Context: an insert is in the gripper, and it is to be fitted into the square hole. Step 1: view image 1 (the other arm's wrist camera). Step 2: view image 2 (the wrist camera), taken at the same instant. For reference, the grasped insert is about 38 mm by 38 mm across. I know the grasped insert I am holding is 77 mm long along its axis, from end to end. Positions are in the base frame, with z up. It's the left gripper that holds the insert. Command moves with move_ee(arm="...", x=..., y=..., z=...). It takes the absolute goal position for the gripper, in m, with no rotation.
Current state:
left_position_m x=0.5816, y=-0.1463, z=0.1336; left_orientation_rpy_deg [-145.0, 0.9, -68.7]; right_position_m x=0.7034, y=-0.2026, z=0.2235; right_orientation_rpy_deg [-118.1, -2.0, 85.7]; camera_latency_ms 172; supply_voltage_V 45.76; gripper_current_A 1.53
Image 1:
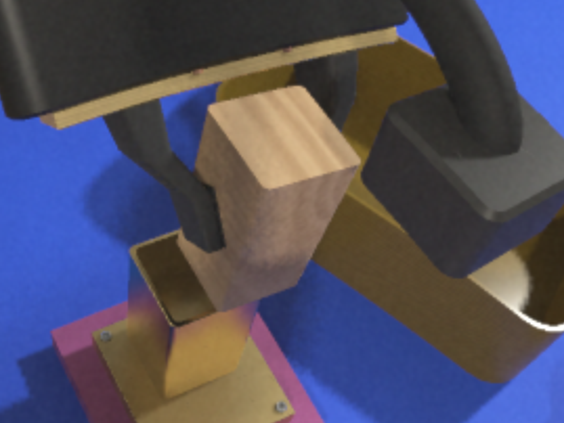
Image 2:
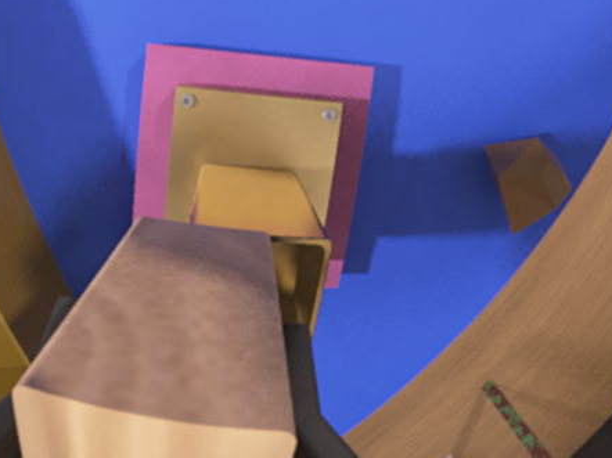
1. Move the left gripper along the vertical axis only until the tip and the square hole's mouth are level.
move_ee(arm="left", x=0.5816, y=-0.1463, z=0.1320)
